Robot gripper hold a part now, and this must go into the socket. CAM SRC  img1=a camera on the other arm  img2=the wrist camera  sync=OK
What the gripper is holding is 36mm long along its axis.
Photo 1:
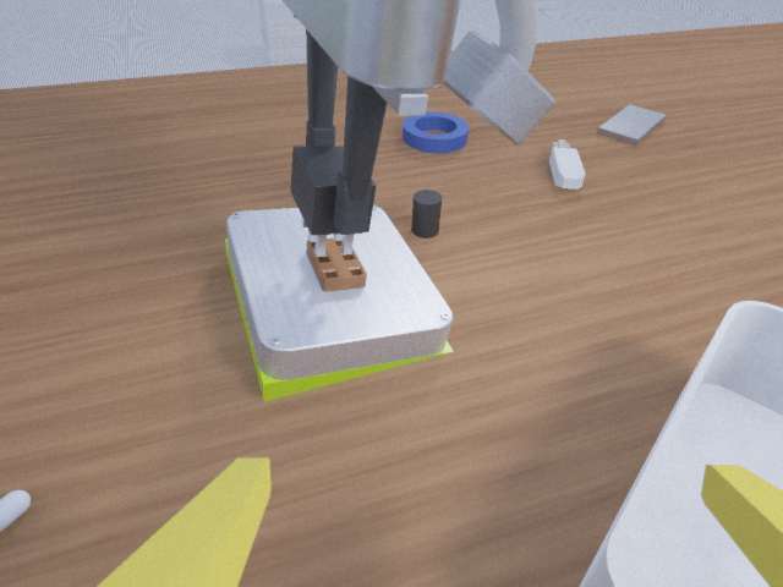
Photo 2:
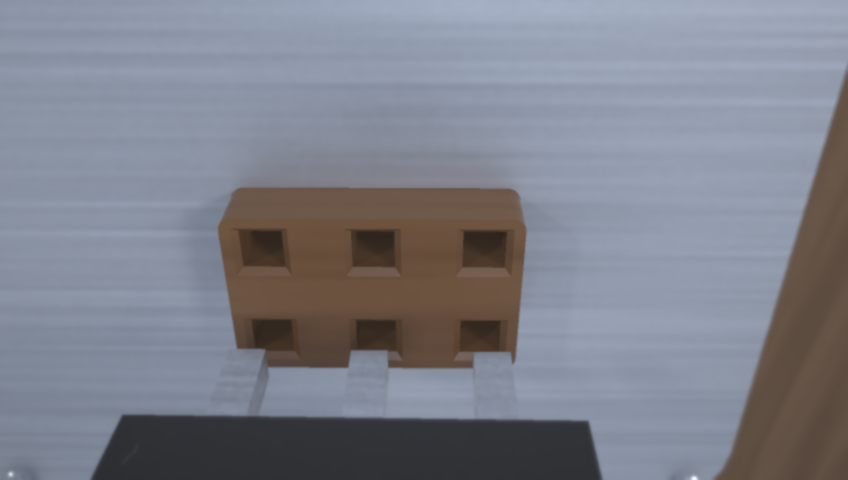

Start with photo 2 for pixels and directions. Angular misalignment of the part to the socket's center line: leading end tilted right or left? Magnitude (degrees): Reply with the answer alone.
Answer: 1° right
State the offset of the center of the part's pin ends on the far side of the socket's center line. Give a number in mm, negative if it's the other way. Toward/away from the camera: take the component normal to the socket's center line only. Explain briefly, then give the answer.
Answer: Photo 2: leading end at [371, 409], socket at [374, 298]
Photo 1: leading end at [325, 238], socket at [336, 257]
Let g be the gap along the axis, d the offset away from photo 2's camera, and s the offset to the right in photo 2
s ≈ 0.8 mm
In photo 2 it looks 11.4 mm out along the axis: 0.6 g + 0.8 d - 0.01 s = 11.4
In photo 1 it looks 8.0 mm out along the axis: 0.82 g - 0.14 d - 0.55 s = 8.0
Solving: g = 11.3 mm, d = 5.8 mm
Final answer: 5.8
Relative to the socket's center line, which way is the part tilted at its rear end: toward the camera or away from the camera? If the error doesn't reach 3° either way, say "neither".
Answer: neither
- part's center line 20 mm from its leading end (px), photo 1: [329, 198]
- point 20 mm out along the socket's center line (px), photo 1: [339, 220]
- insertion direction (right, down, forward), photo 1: [-0.14, 0.78, 0.61]
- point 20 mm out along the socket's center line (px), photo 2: [361, 432]
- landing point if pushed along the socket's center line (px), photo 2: [377, 339]
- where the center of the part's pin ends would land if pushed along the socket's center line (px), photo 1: [323, 258]
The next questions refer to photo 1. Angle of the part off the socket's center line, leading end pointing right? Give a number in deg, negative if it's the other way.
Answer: -1
